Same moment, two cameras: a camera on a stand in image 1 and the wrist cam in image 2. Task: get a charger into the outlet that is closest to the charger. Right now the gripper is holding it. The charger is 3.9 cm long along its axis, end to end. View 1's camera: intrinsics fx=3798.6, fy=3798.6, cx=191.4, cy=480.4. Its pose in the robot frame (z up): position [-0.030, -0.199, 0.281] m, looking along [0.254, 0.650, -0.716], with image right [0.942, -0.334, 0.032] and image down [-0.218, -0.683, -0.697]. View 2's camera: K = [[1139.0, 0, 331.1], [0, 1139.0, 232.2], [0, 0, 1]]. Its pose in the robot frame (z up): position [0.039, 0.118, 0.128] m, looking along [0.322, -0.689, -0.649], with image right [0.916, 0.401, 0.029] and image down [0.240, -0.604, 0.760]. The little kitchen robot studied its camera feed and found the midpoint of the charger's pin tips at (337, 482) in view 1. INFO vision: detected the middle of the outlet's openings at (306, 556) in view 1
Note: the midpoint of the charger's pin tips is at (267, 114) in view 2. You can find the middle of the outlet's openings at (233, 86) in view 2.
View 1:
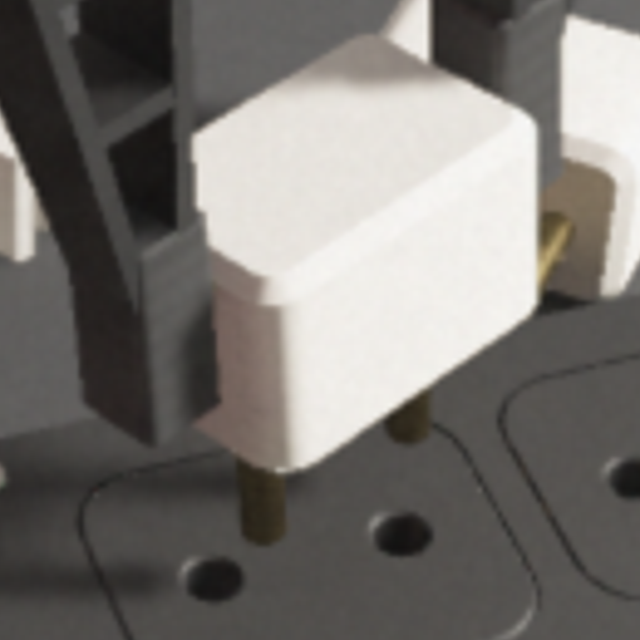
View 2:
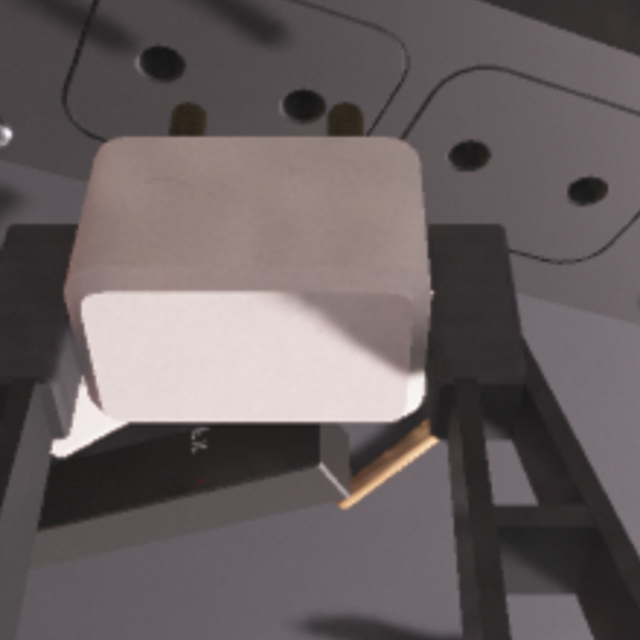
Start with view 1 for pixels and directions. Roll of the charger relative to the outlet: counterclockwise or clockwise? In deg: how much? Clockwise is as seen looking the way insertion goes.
24 deg counterclockwise
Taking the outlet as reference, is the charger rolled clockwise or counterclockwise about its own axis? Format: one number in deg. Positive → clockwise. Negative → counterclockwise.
-24
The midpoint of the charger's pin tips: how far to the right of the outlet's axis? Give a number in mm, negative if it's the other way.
2.3
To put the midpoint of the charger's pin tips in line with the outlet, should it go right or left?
Left
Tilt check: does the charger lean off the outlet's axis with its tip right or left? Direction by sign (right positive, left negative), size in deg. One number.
6
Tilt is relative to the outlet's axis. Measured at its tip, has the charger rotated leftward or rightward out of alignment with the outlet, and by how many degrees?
Rightward, 6°
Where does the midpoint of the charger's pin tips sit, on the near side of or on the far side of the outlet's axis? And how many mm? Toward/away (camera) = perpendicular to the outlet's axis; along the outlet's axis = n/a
3.9 mm to the far side
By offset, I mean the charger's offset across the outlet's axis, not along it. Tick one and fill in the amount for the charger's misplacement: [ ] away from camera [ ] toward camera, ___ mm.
Away from camera, 3.9 mm
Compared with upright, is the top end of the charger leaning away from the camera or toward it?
away
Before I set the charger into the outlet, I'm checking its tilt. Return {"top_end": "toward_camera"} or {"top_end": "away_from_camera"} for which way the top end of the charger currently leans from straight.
{"top_end": "away_from_camera"}
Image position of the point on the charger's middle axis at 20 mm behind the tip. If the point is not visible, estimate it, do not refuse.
(329, 319)
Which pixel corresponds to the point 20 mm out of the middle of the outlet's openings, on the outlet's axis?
(318, 404)
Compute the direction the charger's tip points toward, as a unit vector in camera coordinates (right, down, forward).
[0.06, 0.74, 0.68]
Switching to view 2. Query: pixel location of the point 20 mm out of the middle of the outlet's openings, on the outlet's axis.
(228, 204)
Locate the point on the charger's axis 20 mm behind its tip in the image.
(260, 226)
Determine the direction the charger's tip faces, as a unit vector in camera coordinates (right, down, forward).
[0.00, -0.69, 0.73]
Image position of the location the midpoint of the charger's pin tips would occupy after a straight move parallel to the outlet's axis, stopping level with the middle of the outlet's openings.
(267, 80)
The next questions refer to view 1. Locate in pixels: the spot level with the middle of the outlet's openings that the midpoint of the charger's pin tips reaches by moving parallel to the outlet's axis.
(333, 528)
